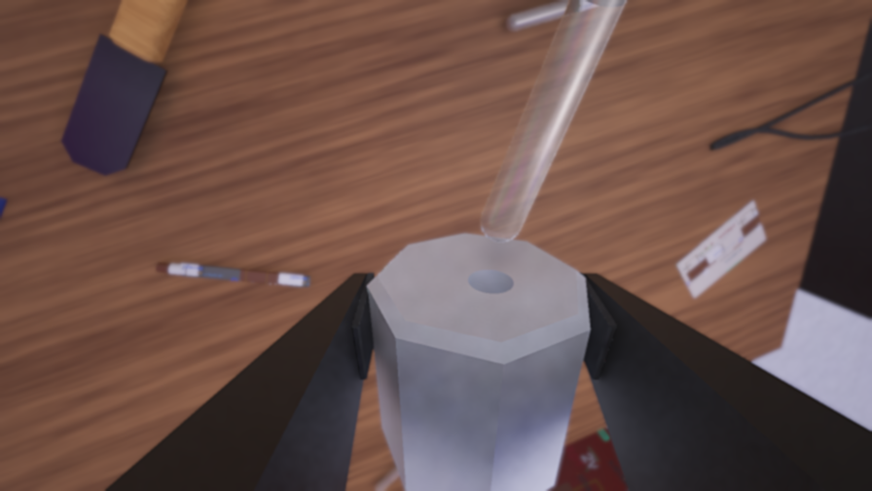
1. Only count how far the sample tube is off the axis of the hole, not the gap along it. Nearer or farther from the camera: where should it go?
farther

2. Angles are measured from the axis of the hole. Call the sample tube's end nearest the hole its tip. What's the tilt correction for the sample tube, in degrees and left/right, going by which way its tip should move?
18° right

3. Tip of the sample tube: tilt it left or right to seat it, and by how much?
Right by 18°

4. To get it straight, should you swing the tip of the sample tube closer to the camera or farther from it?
farther

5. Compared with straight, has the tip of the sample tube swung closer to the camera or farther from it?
closer

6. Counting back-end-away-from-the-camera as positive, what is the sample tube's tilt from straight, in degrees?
7 degrees
